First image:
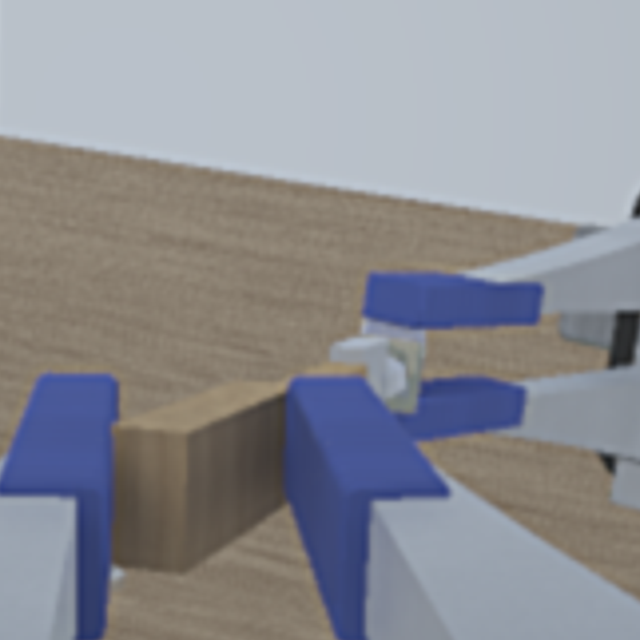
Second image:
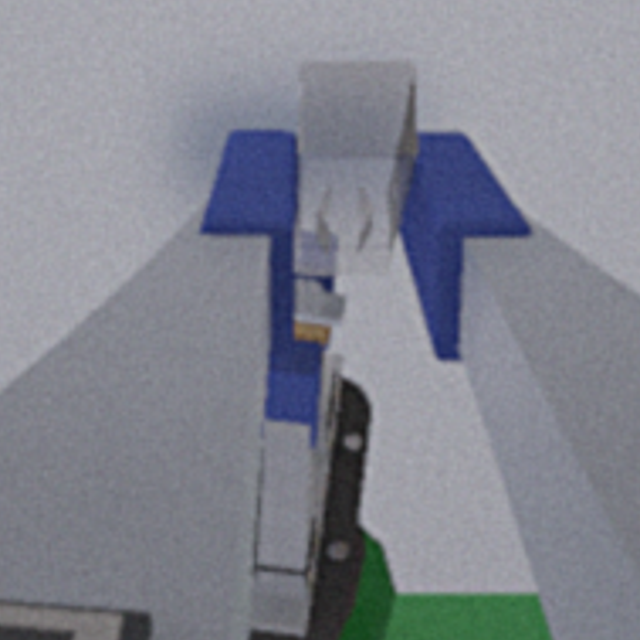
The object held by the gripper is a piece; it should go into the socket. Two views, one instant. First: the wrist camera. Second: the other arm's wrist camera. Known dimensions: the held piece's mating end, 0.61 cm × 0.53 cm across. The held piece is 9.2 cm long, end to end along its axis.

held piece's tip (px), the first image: (388, 375)
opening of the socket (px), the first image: (387, 373)
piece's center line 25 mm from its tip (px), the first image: (345, 398)
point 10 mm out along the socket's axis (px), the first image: (386, 383)
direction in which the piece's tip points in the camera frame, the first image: [0.39, 0.05, 0.92]
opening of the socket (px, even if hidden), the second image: (342, 236)
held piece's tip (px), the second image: (306, 297)
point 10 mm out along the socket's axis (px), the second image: (339, 259)
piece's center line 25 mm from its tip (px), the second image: (303, 308)
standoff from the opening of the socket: 29.2 mm
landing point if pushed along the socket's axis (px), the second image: (309, 235)
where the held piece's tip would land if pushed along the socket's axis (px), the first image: (391, 347)

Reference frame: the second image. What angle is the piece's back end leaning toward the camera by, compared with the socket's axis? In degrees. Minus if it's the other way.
-12

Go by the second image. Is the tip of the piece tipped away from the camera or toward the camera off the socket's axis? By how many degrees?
12° toward

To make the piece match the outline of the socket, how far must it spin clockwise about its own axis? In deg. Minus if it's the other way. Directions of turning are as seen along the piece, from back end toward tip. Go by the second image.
7

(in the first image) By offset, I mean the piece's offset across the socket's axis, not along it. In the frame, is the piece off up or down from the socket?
up
